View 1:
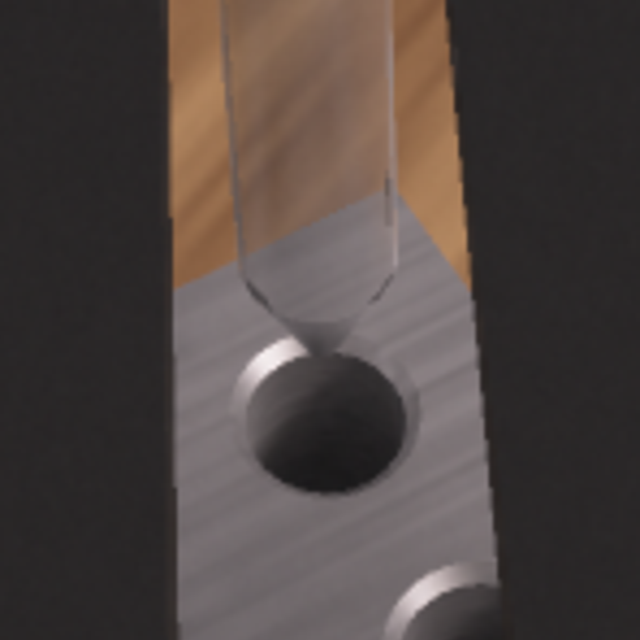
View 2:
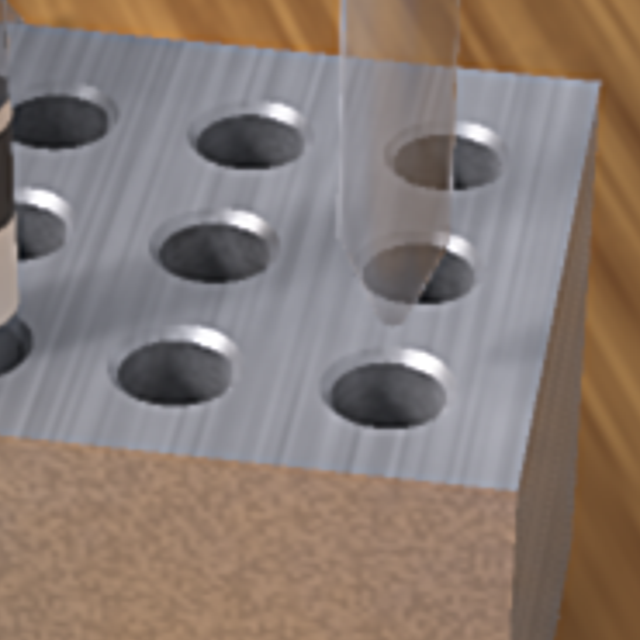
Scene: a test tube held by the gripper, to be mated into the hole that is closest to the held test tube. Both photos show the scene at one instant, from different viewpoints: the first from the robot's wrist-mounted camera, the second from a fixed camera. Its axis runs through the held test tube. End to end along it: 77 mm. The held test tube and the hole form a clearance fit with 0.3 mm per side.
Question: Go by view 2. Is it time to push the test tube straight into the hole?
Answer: Yes. It's lined up and straight, so guide it straight in.
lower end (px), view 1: (321,339)
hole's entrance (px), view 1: (325,412)
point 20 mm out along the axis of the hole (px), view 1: (313,191)
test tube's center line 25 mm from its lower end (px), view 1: (306,44)
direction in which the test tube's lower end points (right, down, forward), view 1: [0.06, 0.76, 0.65]
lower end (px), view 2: (391,318)
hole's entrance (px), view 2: (388,388)
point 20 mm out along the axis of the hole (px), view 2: (394,173)
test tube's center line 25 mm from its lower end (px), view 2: (399,39)
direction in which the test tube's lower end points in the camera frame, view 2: [-0.04, 0.80, 0.59]
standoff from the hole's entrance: 7 mm
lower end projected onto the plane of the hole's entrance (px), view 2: (389,388)
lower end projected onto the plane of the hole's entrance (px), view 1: (325,410)
